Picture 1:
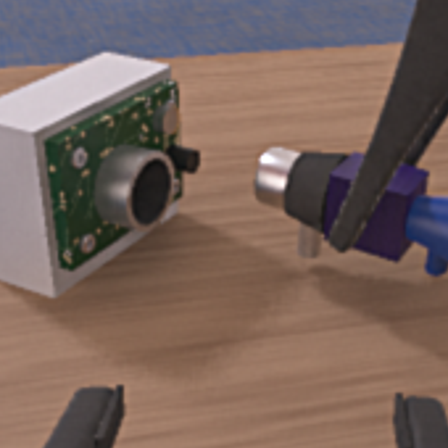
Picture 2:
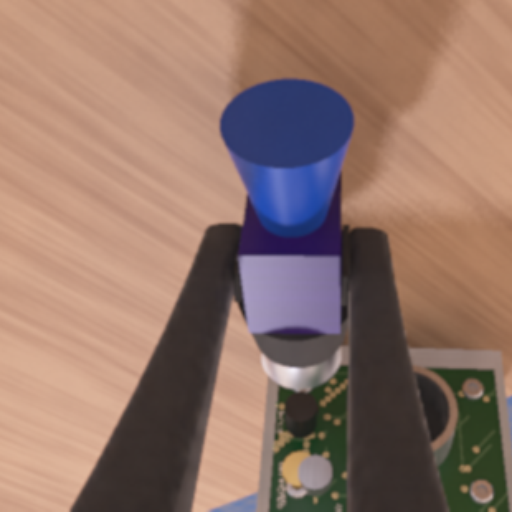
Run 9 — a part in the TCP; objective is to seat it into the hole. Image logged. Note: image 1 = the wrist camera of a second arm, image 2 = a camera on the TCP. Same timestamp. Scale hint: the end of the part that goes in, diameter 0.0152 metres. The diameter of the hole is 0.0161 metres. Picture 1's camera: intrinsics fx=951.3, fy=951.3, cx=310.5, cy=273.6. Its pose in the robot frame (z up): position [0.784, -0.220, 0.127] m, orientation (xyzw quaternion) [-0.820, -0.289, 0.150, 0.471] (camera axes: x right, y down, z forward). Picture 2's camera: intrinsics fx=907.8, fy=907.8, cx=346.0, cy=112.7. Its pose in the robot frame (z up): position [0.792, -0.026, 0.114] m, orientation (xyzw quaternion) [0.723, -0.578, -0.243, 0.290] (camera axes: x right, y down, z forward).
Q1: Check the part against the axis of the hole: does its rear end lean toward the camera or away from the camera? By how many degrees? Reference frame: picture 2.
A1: 3 degrees away
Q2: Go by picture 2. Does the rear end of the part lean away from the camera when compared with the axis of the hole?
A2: Yes
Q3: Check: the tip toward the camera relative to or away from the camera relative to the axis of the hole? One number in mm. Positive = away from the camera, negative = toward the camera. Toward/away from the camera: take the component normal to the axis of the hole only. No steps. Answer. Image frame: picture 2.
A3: -1.9
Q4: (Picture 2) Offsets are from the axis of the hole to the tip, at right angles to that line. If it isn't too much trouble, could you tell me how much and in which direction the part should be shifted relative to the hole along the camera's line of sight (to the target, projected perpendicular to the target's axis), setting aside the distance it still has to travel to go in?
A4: 1.9 mm away from the camera
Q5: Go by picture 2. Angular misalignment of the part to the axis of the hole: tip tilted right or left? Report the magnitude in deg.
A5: 2 degrees right
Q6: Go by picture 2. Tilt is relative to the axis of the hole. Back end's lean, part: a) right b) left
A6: b
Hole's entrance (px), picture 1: [151, 192]
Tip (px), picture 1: [267, 175]
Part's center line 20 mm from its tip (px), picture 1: [338, 195]
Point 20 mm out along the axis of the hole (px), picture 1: [220, 210]
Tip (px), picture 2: [301, 355]
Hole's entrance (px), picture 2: [408, 408]
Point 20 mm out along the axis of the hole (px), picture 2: [416, 357]
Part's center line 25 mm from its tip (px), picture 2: [296, 271]
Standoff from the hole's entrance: 20.7 mm
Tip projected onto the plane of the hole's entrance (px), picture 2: [302, 408]
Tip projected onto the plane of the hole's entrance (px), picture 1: [199, 158]
